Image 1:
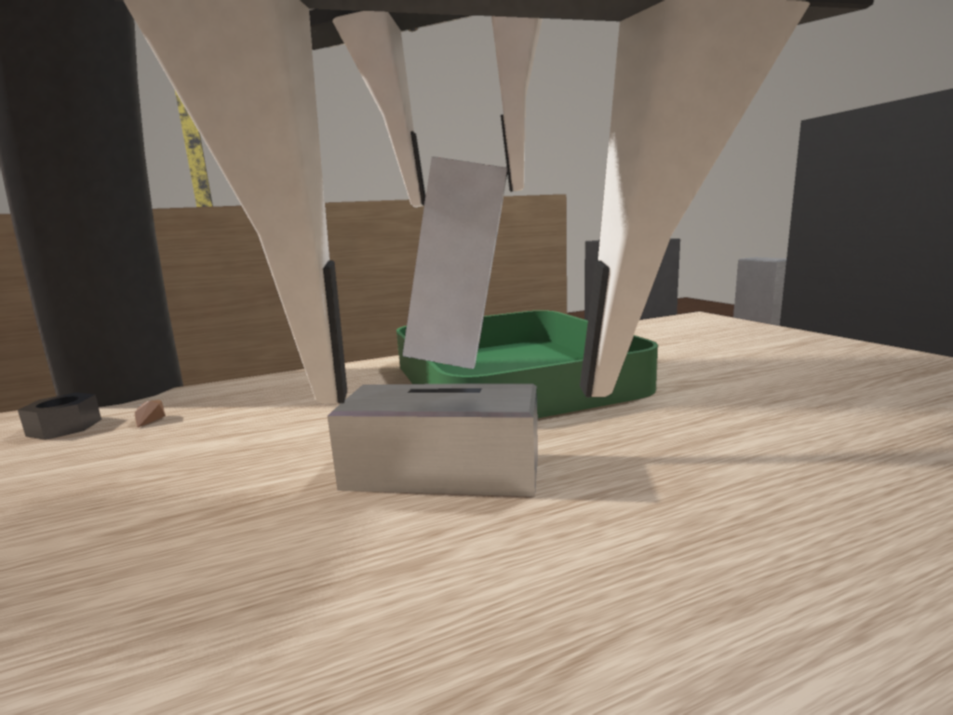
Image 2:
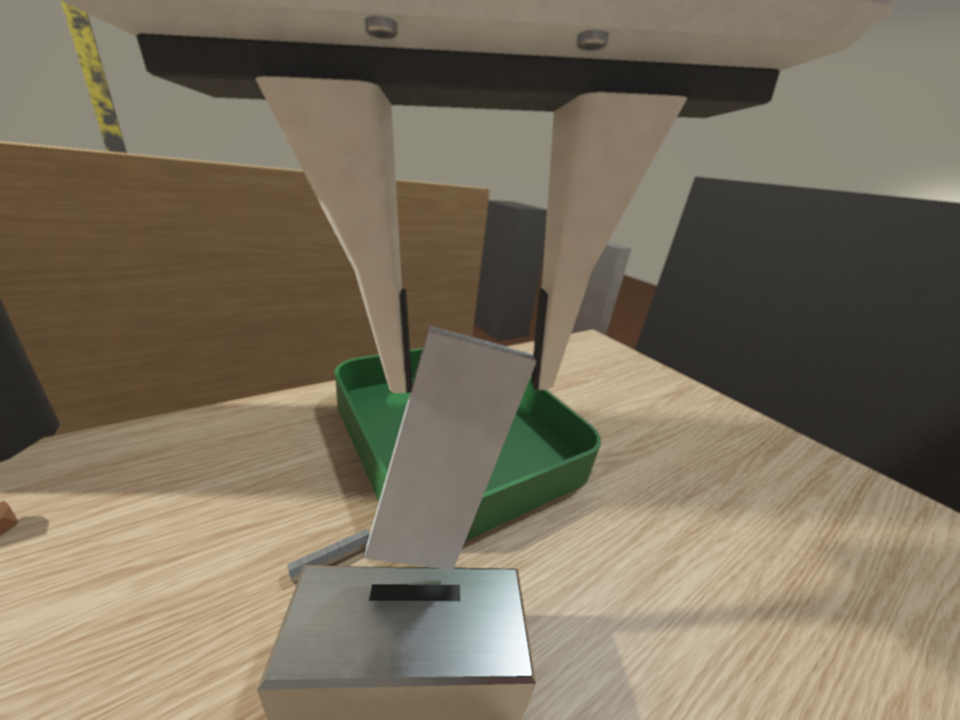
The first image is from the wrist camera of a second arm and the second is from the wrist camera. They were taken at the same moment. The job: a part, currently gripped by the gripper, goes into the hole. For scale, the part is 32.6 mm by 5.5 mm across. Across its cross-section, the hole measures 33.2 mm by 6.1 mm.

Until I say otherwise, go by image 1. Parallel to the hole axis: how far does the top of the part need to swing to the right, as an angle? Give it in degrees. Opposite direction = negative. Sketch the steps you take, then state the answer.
Bottom at [438, 361]
50 mm back along its center line: [456, 250]
If it were straight, that would be at [430, 249]
The difference has a component of 25.8 px to the right
At about 2.31 px/mm, that's 25.8 / 2.31 = 11.2 mm
Its top leans asin(11.2 / 50) = 13° that way, so its bottom points to the left
So: -13
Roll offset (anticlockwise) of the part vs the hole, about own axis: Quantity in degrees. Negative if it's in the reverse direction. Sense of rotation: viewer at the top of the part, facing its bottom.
1
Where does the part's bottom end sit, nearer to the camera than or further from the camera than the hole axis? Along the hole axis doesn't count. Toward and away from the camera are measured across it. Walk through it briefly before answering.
Image 1: bottom at [438, 361], hole at [444, 390]
Image 2: bottom at [410, 558], hole at [415, 592]
Let g be the gap along the axis, d the offset away from image 1's camera, and s the offset to the right in image 1
s ≈ -1.7 mm
In image 1 it looks 13.4 mm out along the axis: 0.95 g + 0.32 d = 13.4
In image 2 it looks 10.7 mm out along the axis: 0.5 g + 0.85 d + 0.18 s = 10.7
Solving: g = 12.2 mm, d = 5.8 mm
So: Further
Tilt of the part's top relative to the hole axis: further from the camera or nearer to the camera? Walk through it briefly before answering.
If it were straight, the part would be seen about 75° from end-on
It's seen about 79° from end-on
Its top leans 79 - 75 = 4° further from the camera, so its bottom points nearer to the camera
So: Further
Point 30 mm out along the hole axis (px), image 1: [439, 325]
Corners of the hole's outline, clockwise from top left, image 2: [371, 583], [460, 584], [460, 601], [368, 601]
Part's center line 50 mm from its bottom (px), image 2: [448, 446]
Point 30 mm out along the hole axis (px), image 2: [419, 539]
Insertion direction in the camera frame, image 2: [-0.12, 0.88, 0.46]
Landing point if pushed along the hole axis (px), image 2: [409, 578]
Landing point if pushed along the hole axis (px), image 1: [440, 386]
